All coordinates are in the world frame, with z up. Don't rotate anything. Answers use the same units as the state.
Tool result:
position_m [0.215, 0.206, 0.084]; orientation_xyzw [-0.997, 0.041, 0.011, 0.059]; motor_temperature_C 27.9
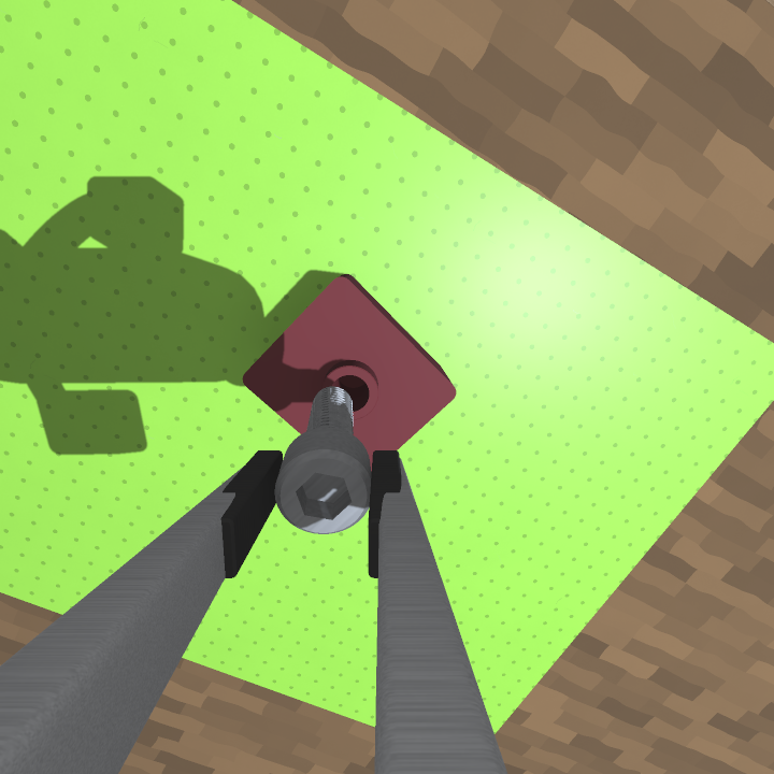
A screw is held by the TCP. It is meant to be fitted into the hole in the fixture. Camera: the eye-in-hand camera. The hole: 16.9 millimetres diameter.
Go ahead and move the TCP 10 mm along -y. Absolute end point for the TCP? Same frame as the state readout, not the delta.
[0.215, 0.196, 0.084]
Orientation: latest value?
[-0.997, 0.041, 0.011, 0.059]
